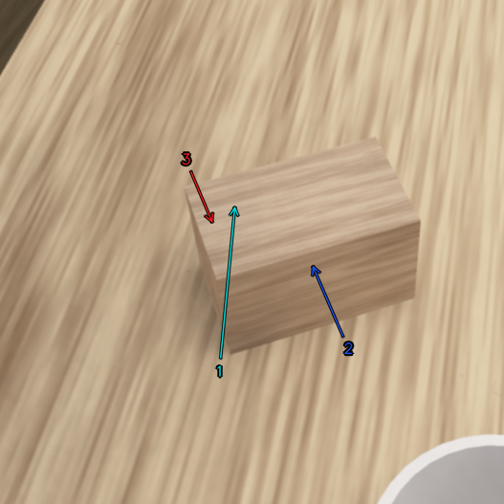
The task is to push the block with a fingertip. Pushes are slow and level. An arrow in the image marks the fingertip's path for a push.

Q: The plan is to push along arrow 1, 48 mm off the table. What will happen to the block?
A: It slides, and turns clockwise by about 45° (seen from above).
